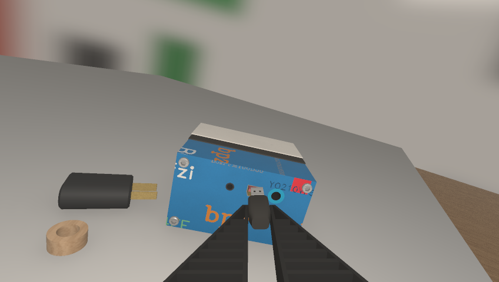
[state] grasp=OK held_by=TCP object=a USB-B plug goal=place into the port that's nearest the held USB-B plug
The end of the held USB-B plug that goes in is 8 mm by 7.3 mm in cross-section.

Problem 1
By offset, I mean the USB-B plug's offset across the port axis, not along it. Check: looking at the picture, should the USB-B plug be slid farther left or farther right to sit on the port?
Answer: Farther left
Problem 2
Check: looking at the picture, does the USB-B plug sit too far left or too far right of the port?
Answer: Too far right
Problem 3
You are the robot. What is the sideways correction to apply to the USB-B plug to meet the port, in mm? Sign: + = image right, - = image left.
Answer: -2.4 mm
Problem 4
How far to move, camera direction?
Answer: 2.6 mm away from the camera.
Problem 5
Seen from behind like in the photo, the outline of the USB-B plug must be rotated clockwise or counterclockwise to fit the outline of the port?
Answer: clockwise
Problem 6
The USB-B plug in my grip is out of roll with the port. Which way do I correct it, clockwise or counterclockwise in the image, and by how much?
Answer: Clockwise, by 13.2°.
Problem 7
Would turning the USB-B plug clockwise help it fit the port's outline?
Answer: Yes.
